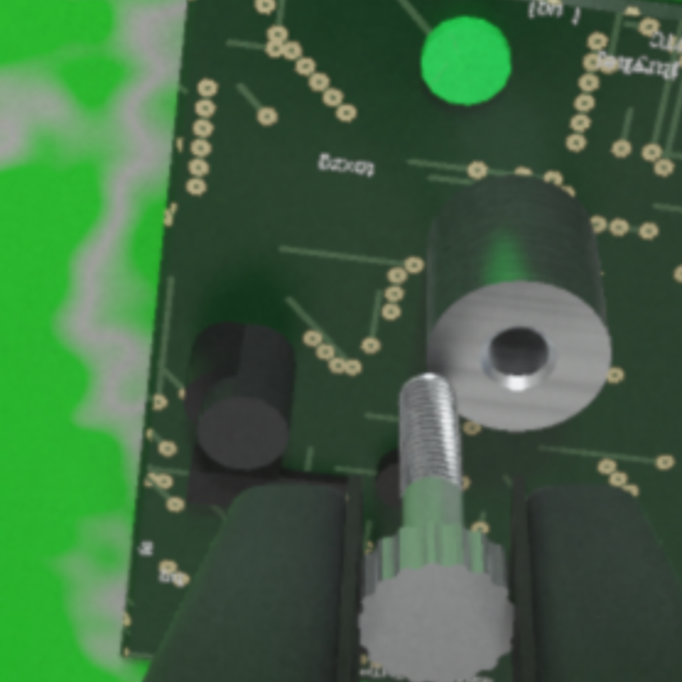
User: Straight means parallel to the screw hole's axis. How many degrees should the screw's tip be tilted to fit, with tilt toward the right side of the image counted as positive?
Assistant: 2°
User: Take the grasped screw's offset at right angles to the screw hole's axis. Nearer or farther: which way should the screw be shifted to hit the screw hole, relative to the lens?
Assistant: Nearer
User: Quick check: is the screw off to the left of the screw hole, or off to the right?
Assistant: It's off to the left.
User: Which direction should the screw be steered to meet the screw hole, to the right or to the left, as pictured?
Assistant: It should be steered to the right.
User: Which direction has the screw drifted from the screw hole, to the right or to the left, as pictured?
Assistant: It has drifted to the left.
